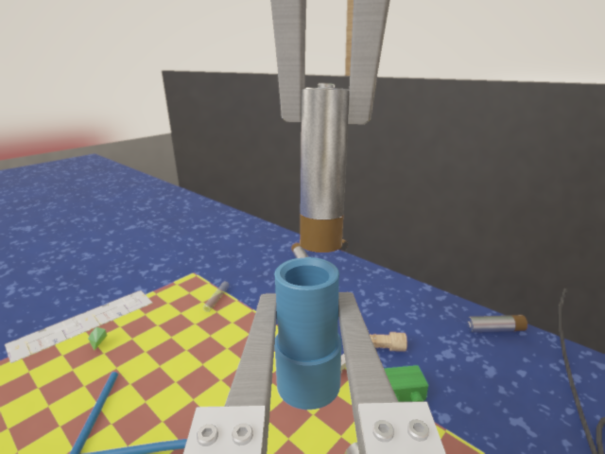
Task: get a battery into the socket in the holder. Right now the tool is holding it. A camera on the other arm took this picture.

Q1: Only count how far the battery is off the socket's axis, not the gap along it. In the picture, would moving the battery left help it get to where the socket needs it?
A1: Yes

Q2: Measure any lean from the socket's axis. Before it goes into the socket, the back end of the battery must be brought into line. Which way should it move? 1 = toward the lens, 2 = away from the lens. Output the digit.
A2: 1

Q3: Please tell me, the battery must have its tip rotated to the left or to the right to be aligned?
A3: To the right.
